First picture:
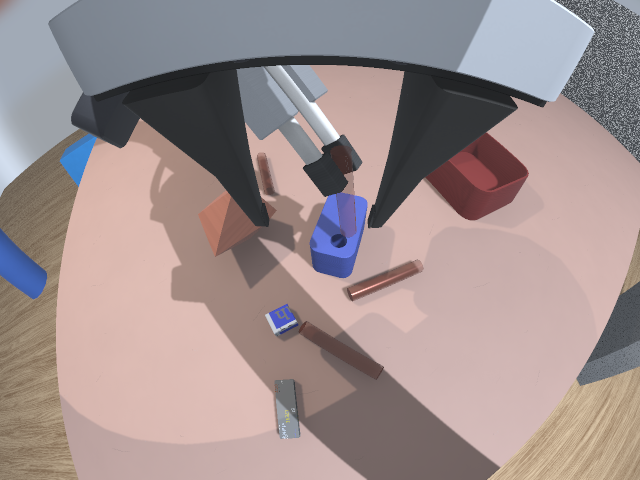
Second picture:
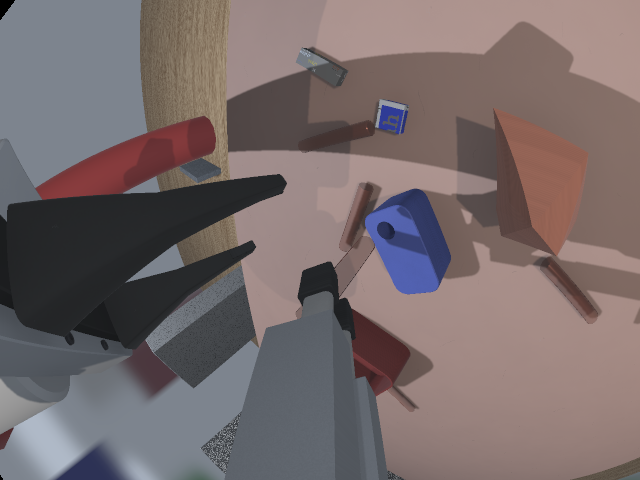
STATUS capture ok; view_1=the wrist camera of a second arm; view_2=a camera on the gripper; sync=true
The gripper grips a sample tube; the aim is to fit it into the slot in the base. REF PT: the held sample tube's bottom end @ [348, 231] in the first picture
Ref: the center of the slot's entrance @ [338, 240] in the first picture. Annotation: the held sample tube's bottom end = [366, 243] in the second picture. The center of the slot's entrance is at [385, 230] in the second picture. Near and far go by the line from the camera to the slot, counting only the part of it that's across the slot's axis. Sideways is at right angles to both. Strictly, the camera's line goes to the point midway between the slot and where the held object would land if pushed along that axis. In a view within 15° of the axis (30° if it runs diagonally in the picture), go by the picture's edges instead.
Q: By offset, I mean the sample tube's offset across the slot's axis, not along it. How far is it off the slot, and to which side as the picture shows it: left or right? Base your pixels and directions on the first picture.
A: 7.9 mm to the right

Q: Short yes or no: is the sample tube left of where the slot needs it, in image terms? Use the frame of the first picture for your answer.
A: No

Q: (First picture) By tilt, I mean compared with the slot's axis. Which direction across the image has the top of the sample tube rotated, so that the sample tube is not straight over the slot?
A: Left

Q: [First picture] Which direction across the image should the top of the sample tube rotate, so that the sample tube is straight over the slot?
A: Right
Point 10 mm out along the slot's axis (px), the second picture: [379, 236]

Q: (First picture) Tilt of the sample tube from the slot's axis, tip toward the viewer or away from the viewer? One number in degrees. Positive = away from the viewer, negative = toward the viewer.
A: -4

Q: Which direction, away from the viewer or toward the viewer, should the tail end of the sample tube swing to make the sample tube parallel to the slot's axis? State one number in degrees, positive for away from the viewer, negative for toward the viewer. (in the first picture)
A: -4
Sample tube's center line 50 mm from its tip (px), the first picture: [344, 184]
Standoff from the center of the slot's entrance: 16.0 mm
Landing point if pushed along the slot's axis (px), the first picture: [347, 242]

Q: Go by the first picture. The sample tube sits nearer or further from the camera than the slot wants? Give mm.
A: Nearer, 1.6 mm.

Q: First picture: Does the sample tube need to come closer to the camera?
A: No.
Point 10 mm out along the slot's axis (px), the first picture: [338, 234]
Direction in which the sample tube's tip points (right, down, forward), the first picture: [0.13, 0.63, 0.77]
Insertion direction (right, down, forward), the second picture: [0.60, -0.48, 0.64]
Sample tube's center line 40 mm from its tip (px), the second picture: [341, 276]
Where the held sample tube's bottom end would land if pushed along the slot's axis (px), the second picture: [377, 233]

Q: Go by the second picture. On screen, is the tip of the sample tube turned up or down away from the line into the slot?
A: up

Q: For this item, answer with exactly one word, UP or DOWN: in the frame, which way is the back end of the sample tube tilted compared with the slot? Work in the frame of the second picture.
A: DOWN
